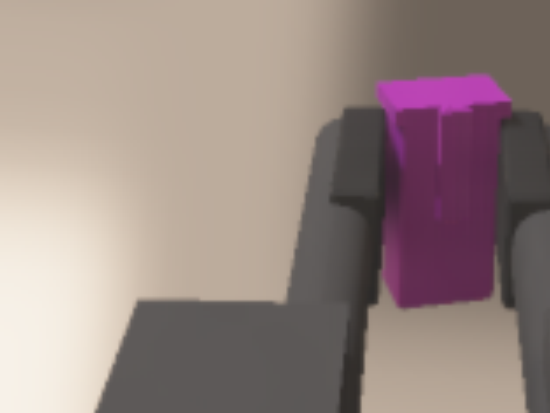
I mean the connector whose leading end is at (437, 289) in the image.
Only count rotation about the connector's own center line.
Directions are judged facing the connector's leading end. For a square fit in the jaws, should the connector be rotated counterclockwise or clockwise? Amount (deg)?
16 degrees counterclockwise
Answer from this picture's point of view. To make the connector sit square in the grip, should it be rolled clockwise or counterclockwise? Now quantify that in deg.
16 degrees clockwise
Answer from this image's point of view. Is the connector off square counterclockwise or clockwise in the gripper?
Counterclockwise
